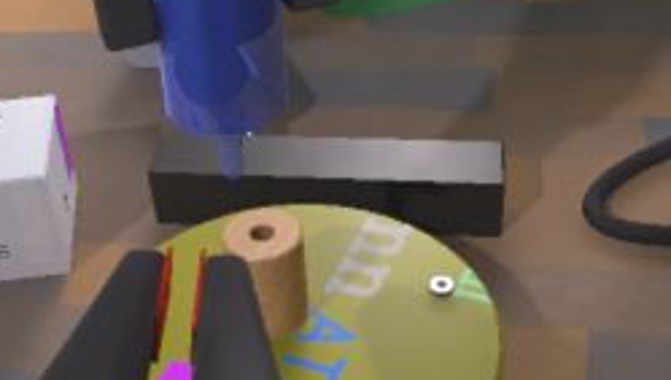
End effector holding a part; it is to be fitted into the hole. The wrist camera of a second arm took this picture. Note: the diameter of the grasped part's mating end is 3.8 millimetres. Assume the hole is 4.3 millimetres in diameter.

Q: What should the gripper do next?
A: Swing the part's tail end 3° further from the camera, pivoting on its tip. Move the part 3.3 mm to the right and 3.4 mm nearer to the camera. Then push it straight in.

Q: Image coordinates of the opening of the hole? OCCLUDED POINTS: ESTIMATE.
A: (262, 233)

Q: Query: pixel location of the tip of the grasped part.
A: (234, 173)

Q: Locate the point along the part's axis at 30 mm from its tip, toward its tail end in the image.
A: (217, 12)

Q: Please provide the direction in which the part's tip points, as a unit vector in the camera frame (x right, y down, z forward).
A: [0.06, 0.77, 0.64]

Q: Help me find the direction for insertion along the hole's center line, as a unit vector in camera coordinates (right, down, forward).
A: [0.08, 0.79, 0.61]

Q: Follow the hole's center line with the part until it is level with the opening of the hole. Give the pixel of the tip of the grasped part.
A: (240, 222)
